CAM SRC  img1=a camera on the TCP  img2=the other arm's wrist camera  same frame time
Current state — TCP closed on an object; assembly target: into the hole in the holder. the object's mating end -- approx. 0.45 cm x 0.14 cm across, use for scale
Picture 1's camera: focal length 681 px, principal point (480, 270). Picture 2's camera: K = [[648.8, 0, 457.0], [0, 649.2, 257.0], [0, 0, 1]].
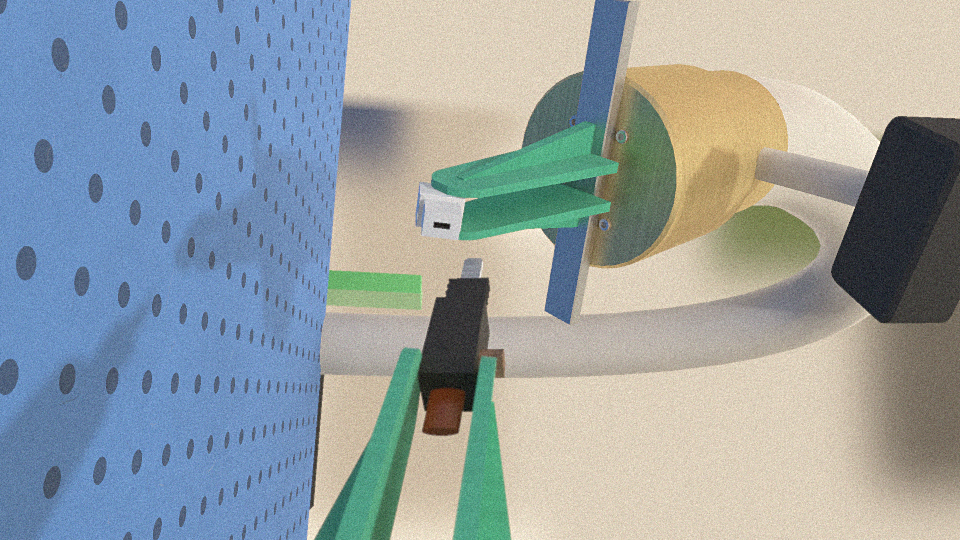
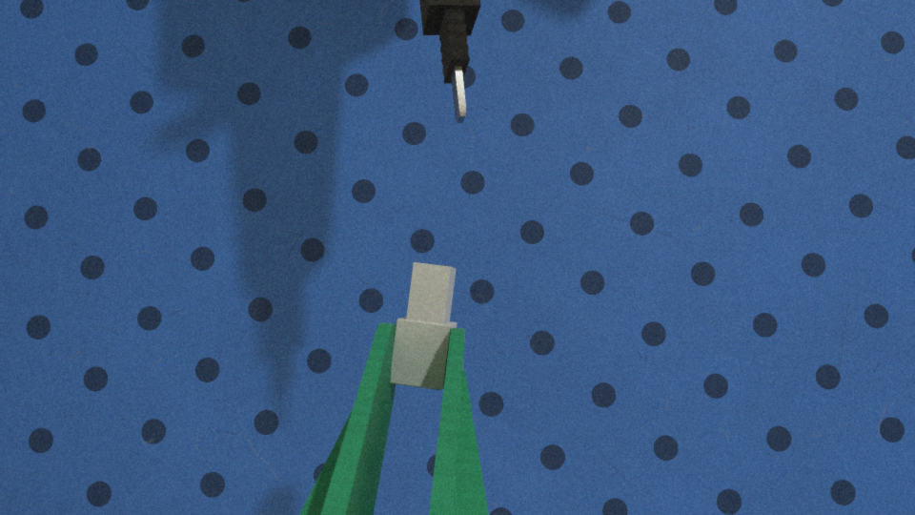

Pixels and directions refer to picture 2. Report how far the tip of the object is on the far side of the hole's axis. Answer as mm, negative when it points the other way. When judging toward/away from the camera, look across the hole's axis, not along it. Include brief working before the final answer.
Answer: Picture 2: leading end at (461, 119), hole at (435, 265)
Picture 1: leading end at (474, 259), hole at (441, 225)
Let g be the gap along the axis, d the offset away from picture 2's camera, and s the offset to the right in picture 2
s ≈ 1.5 mm
In picture 2 it looks 29.1 mm out along the axis: 1.0 g - 0.03 d = 29.1
In picture 1 it looks 7.0 mm across the axis (right is positive): -0.99 d + 0.12 s = 7.0
Solving: g = 28.9 mm, d = -6.9 mm
Final answer: -6.9
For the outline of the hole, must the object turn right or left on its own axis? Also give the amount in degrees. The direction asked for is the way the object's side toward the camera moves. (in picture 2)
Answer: 15 degrees left
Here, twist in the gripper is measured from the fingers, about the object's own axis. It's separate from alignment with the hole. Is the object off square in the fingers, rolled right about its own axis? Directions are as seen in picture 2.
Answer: yes
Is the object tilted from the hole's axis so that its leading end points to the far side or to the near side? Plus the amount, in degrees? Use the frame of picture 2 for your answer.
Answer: 11 degrees to the near side
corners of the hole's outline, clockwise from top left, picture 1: (434, 221), (450, 224), (449, 229), (433, 227)
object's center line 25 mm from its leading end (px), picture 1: (461, 324)
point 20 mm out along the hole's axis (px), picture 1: (444, 251)
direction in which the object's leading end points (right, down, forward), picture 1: [0.10, -0.57, 0.81]
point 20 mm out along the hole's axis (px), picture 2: (447, 169)
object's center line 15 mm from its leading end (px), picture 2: (454, 51)
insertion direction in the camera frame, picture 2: [-0.12, 0.99, -0.04]
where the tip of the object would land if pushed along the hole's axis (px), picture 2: (443, 265)
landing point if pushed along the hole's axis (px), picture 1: (466, 220)
